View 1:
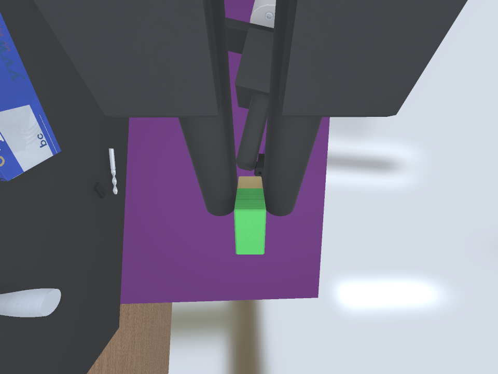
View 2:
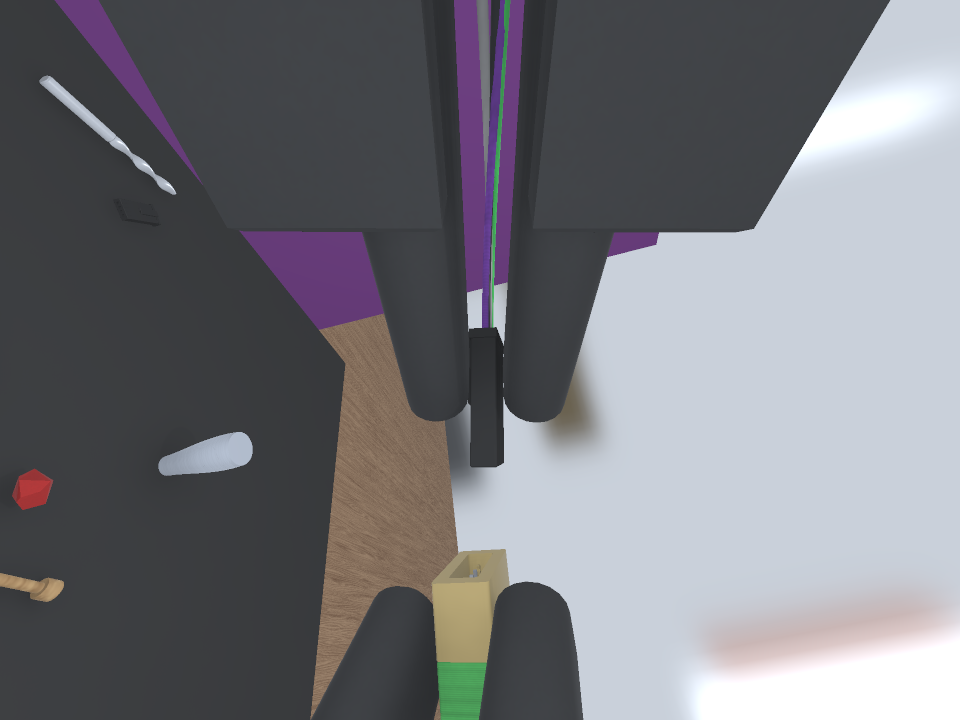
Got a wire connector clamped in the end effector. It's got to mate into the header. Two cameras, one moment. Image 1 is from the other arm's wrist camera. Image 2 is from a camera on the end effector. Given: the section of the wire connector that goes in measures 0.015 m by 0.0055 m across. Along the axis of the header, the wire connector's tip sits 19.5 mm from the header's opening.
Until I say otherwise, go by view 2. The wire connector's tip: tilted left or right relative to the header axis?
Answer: Left
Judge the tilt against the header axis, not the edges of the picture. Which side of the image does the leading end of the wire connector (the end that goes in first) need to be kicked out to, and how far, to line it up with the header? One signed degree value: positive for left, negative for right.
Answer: -6°
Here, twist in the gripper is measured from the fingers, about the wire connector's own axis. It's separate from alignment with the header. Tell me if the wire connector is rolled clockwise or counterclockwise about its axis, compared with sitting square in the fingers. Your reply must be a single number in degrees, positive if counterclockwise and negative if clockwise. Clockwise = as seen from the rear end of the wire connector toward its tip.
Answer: -8
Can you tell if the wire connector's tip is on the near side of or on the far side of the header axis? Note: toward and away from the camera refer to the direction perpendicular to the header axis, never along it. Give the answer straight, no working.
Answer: Near side
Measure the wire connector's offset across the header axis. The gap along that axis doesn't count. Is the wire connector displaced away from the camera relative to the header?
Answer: No
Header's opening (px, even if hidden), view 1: (250, 195)
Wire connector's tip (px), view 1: (259, 180)
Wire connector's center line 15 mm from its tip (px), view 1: (260, 171)
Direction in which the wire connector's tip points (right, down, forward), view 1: [-0.11, 0.42, -0.90]
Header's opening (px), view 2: (472, 564)
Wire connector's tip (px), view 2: (488, 465)
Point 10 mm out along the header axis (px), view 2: (467, 513)
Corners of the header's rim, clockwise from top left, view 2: (468, 554), (493, 552), (477, 577), (448, 578)
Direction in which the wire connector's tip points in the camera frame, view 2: [0.00, 0.98, -0.22]
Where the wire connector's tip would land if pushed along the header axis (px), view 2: (498, 562)
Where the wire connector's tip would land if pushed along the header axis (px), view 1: (261, 195)
